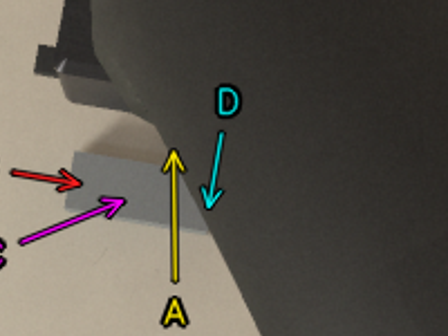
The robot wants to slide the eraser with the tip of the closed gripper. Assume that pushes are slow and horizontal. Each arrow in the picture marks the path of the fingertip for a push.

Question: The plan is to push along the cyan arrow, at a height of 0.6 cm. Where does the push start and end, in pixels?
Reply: From [221, 132] to [208, 207]

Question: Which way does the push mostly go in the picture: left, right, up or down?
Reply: down

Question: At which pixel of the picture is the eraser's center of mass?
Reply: [141, 193]

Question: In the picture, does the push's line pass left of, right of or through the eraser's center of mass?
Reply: Right of it

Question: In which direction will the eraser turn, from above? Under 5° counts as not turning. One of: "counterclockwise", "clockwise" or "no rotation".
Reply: clockwise
